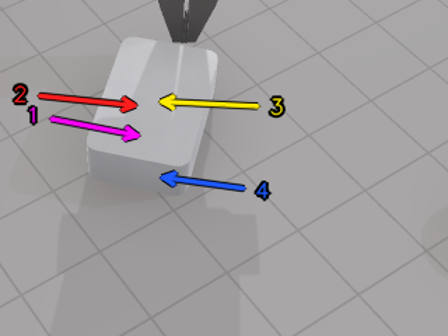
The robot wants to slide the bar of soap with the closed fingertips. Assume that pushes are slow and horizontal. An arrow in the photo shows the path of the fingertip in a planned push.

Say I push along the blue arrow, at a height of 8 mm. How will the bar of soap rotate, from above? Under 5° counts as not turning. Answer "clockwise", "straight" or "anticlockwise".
clockwise

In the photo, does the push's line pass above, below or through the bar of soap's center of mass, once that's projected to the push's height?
Below it

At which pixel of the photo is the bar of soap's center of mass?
(153, 113)

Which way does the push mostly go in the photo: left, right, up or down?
left

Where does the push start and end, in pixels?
From (243, 188) to (163, 177)
